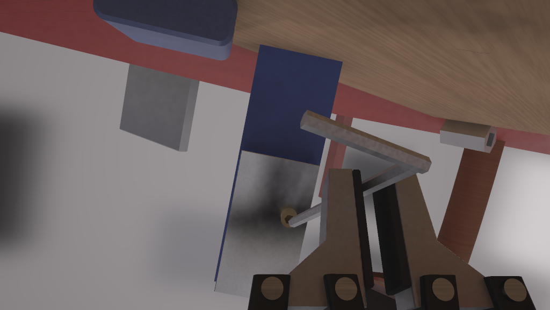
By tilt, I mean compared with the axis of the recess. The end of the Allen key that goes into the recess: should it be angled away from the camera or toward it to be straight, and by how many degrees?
Toward the camera, 24°

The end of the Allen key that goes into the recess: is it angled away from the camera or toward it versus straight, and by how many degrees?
Away from the camera, 24°

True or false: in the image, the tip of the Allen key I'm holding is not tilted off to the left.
False

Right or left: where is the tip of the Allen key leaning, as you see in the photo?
left

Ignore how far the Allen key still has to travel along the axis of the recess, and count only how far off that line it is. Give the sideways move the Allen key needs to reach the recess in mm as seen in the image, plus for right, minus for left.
-1.0 mm

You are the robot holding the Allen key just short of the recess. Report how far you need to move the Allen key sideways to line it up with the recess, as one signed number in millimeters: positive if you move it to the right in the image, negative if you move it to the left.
-1.0 mm
